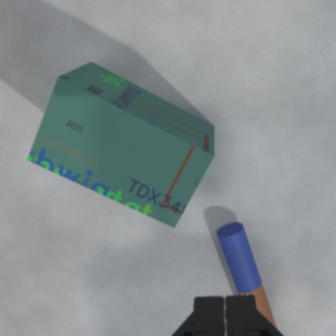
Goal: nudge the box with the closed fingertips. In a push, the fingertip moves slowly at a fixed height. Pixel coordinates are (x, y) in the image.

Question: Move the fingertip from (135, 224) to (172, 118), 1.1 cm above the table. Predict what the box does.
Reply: It slides, and turns counterclockwise by about 30° (seen from above).
